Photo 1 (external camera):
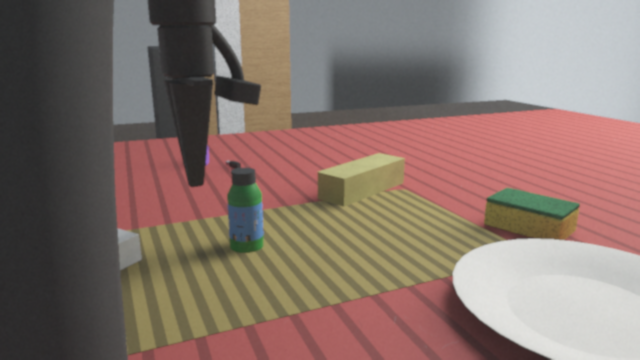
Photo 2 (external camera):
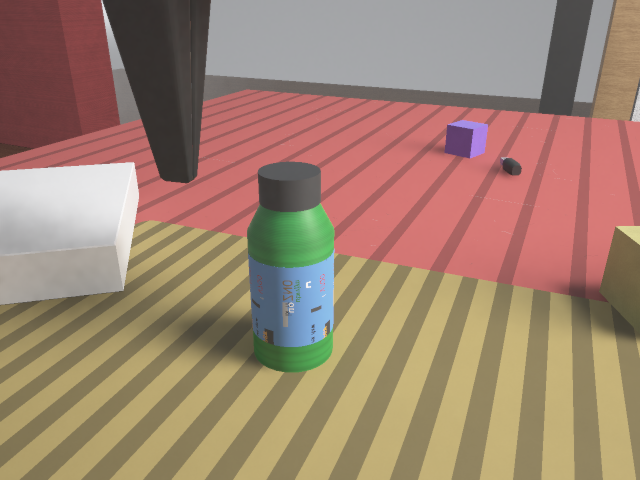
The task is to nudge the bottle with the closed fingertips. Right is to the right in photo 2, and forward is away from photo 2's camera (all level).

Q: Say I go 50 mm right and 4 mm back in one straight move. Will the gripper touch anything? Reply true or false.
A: true
